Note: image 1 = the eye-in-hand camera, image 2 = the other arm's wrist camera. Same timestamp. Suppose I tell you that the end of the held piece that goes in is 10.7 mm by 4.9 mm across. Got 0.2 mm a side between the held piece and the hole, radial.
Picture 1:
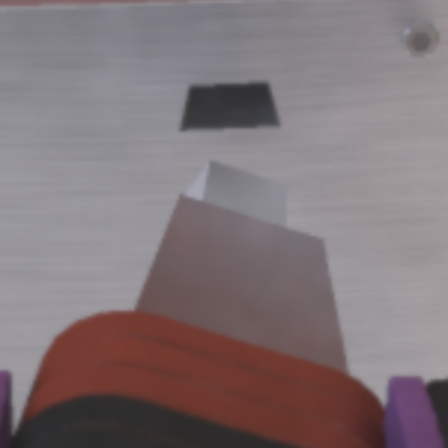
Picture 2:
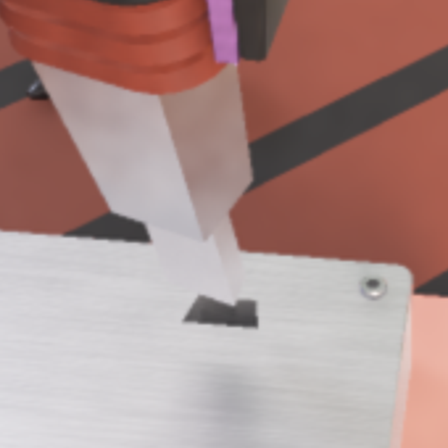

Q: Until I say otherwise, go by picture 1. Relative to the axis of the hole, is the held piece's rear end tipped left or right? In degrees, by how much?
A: left, 5°
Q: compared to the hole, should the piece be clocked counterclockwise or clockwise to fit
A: counterclockwise
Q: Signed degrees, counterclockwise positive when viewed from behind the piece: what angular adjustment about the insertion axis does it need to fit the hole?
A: +21
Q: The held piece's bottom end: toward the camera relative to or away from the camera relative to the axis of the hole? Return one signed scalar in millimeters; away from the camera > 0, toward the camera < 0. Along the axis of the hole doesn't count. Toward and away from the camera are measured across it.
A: 5.2
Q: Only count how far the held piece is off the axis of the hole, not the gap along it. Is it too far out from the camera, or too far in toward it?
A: Too far out from the camera, 5.2 mm.
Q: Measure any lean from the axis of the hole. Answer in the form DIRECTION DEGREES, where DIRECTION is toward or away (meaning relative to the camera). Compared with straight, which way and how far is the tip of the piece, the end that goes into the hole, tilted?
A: toward 2
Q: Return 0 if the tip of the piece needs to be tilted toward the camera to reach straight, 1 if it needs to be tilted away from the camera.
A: 1
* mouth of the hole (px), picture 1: [229, 106]
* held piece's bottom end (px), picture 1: [241, 191]
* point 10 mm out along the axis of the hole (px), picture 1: [232, 137]
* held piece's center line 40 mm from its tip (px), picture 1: [211, 410]
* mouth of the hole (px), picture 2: [223, 311]
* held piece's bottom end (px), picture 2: [211, 281]
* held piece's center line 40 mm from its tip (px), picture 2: [133, 45]
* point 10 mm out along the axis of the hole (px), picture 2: [216, 264]
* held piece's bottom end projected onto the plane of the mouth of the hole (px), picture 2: [220, 339]
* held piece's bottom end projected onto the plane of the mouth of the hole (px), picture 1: [236, 149]
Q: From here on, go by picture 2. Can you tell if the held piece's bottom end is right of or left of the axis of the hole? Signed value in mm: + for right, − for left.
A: -1.0
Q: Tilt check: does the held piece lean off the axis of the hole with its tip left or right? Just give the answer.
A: right
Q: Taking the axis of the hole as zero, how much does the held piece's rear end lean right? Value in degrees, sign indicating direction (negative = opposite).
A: -6
